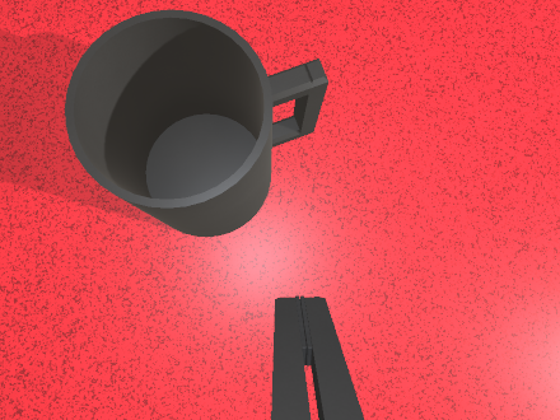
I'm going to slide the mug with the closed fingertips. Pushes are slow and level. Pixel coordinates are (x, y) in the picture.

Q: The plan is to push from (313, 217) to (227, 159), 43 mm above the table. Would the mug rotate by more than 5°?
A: No.
